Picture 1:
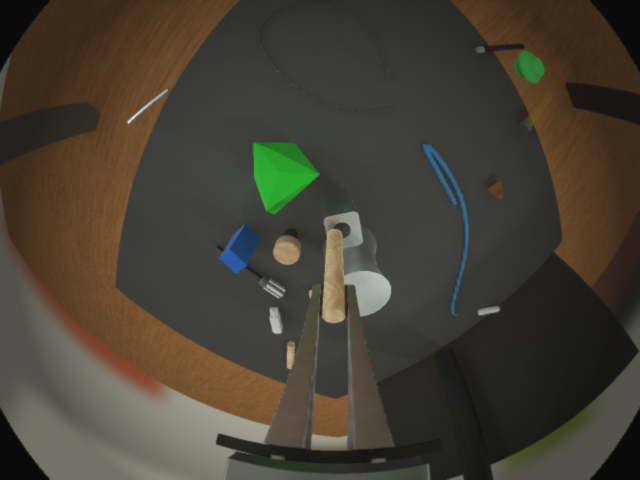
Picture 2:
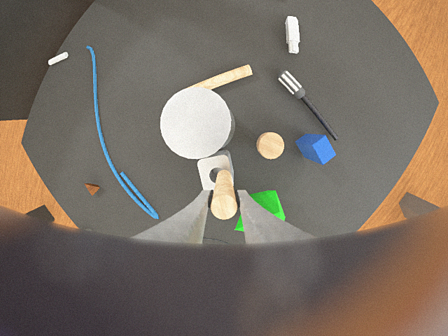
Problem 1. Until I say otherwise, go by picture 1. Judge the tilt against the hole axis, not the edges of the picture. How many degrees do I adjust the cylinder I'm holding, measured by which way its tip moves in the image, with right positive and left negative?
-4°
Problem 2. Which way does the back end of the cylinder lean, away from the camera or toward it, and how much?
Away from the camera, 3 degrees.
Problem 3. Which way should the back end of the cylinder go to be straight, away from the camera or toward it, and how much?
Toward the camera, 3 degrees.
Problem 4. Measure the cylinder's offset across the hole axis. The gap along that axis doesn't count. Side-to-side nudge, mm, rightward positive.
7.1 mm
